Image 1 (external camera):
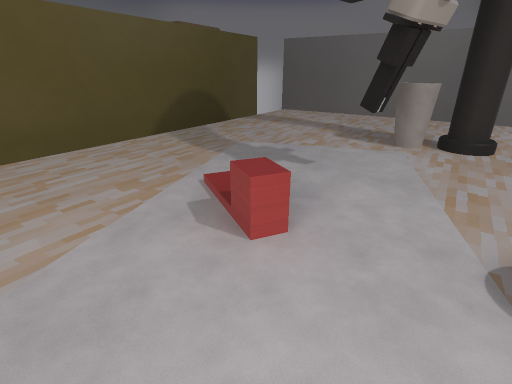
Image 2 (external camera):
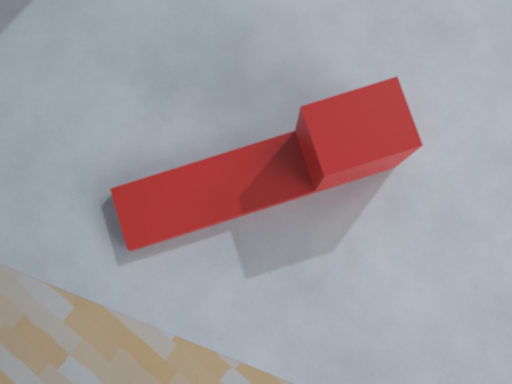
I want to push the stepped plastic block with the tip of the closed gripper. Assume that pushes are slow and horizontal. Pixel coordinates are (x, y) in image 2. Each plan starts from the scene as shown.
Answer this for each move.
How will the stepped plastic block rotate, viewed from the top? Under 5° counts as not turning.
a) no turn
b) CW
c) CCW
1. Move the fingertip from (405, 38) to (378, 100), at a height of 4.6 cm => b
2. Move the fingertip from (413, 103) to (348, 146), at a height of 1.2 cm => a
